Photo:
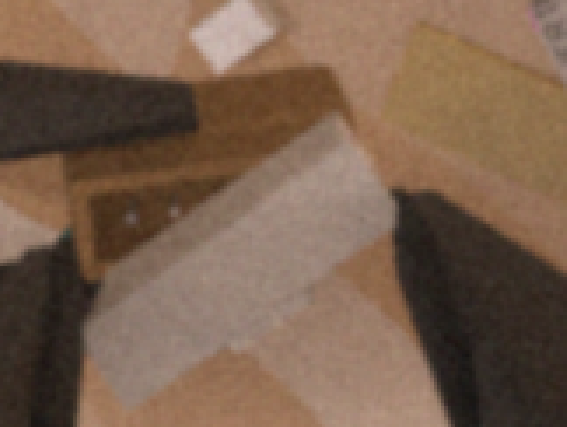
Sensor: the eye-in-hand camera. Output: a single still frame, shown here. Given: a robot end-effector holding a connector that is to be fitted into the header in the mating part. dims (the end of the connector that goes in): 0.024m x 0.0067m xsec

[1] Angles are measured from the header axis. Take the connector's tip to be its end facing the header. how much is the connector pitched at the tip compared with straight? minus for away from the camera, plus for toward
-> -6°
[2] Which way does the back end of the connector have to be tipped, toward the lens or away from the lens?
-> Away from the lens
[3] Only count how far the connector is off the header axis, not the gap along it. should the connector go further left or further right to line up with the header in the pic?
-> further left
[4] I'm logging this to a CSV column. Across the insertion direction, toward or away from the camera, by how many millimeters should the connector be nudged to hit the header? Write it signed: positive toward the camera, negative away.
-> -4
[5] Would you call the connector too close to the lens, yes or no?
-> Yes
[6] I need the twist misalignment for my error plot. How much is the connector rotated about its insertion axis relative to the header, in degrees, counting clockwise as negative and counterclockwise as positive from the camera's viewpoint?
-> 28°
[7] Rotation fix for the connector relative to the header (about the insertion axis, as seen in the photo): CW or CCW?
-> CW
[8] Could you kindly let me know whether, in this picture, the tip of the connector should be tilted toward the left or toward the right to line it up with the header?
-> The tip should be tilted toward the left.
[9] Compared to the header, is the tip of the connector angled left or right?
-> Right.
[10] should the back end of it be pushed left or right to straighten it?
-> right
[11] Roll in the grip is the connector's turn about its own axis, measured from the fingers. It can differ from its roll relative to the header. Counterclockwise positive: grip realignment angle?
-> -28°
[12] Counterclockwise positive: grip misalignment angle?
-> +28°
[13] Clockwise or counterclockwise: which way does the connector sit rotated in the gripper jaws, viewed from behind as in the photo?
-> Counterclockwise
